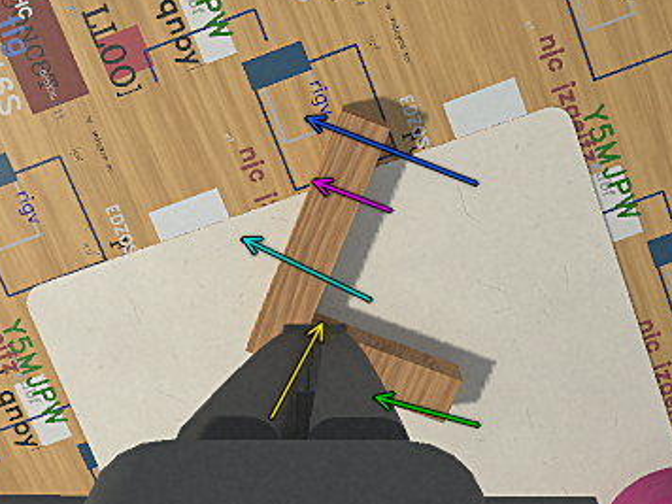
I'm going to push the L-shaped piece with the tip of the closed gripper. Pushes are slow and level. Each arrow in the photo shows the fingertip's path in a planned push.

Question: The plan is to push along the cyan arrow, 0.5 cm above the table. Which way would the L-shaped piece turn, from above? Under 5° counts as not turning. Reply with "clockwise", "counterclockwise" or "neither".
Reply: neither
